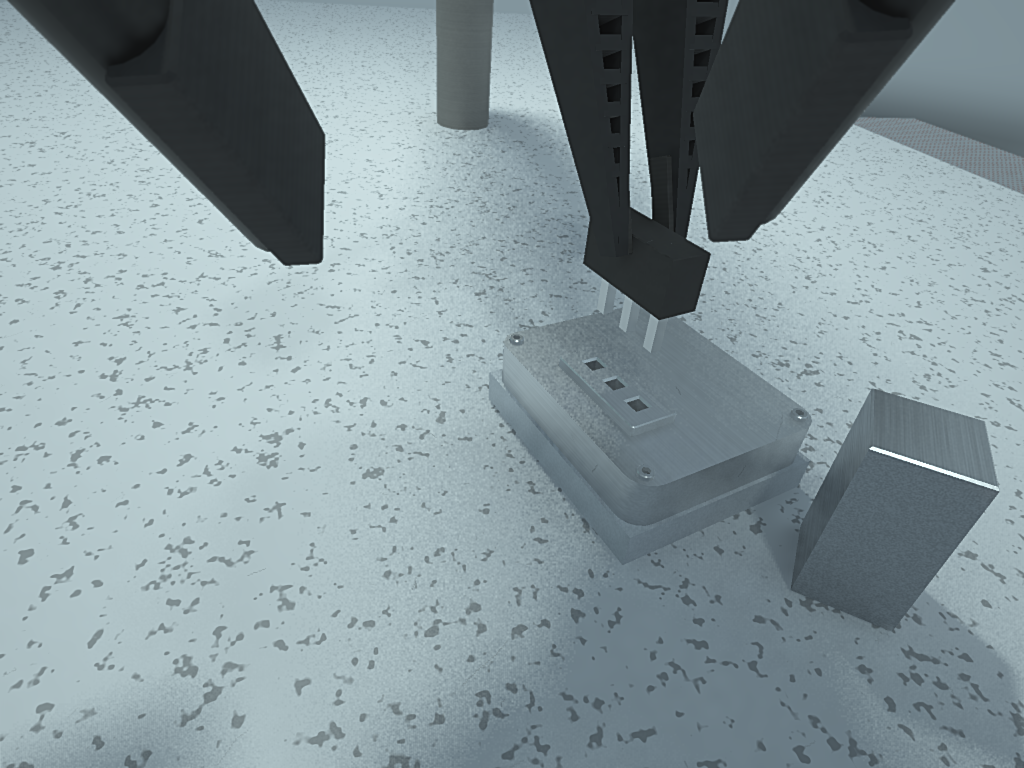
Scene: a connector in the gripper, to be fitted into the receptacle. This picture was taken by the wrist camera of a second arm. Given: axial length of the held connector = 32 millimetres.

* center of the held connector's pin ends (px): (627, 328)
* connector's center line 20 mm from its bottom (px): (639, 269)
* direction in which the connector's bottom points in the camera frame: [-0.07, 0.80, 0.59]
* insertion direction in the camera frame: [-0.07, 0.80, 0.59]
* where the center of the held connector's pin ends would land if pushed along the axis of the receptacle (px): (615, 383)
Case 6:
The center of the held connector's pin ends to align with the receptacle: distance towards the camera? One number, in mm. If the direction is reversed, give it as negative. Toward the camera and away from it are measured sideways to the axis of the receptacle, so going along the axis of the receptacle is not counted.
-0.6
